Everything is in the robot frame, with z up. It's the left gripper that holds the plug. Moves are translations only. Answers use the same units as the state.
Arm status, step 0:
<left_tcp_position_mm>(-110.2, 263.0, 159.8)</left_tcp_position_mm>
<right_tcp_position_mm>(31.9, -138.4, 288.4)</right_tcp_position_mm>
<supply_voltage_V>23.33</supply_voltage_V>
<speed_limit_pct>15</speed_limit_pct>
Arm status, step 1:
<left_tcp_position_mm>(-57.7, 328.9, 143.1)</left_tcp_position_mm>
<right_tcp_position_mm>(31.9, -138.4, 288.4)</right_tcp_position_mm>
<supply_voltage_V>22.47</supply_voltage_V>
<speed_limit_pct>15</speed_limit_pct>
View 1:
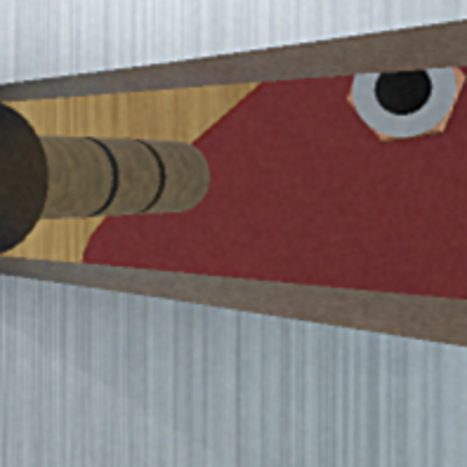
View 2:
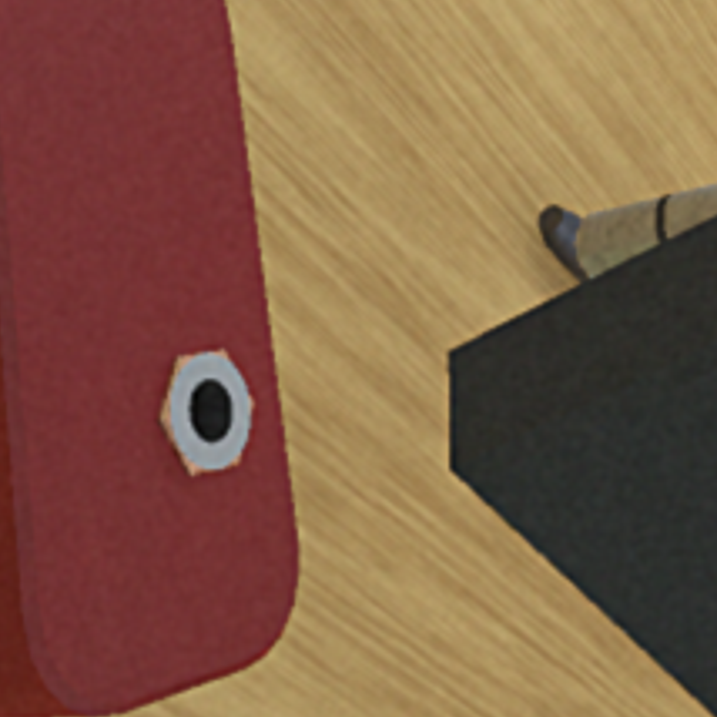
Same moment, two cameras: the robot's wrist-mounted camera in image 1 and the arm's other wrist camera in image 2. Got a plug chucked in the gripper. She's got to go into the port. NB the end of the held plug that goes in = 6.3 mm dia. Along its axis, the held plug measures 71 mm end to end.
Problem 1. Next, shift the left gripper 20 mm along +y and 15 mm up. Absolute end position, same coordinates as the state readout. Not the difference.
(-57.7, 348.9, 158.1)
